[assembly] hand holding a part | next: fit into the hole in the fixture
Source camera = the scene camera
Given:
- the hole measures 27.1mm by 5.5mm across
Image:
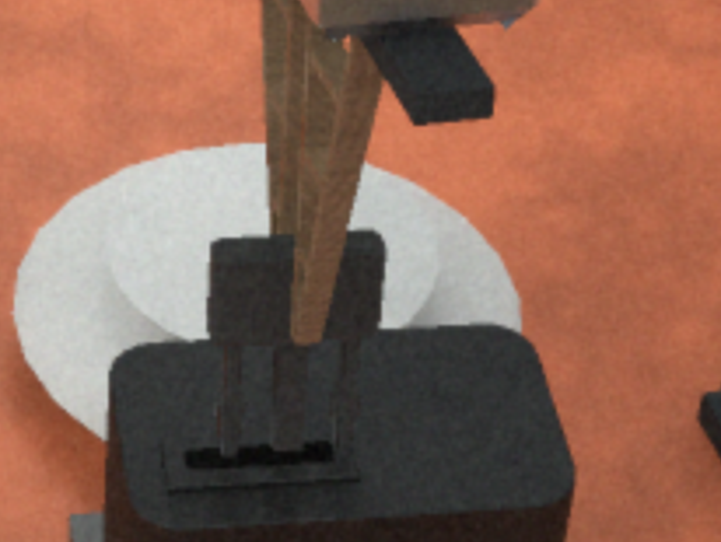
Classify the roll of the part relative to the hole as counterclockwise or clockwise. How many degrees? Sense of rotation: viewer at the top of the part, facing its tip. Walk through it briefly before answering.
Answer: Across its tip, its midline runs from (220,449) to (349,440)
Matched to the hole, that would run from (219,448) to (349,441)
So it's rolled about 2° counterclockwise
So: 2 degrees counterclockwise
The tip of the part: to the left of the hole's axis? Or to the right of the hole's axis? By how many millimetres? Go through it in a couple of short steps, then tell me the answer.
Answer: Tip at (284,444), hole at (259,455)
Gap along the axis ≈ 2.7 mm
Pushed straight in, it lands at (283,455)
Its miss has a component of 24.5 px right
Scale that way ≈ 5.55 px/mm
Offset = 24.5 / 5.55 = 4.4 mm
So: 4.4 mm right
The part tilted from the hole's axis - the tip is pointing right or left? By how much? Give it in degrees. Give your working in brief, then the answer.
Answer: Tip at (284,444)
20 mm back along its center line: (291,353)
If it were straight, that would be at (292,363)
The difference has a component of 2.0 px left
At about 5.7 px/mm, that's 2.0 / 5.7 = 0.4 mm
Its top leans asin(0.4 / 20) = 1° that way, so its tip points right
So: 1 degree right
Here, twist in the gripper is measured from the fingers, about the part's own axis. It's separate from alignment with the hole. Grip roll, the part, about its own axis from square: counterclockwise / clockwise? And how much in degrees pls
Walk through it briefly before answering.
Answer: Across its tip, its midline runs from (220,449) to (349,440)
Square in the fingers, that would run from (221,452) to (347,436)
So it's rolled about 5° clockwise
So: 5 degrees clockwise
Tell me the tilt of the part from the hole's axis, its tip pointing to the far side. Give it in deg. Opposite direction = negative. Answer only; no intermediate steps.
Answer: -8
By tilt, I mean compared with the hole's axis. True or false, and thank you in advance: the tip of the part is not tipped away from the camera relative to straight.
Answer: True
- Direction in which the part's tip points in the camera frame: [-0.03, 0.84, 0.54]
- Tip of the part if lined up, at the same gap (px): (260,445)
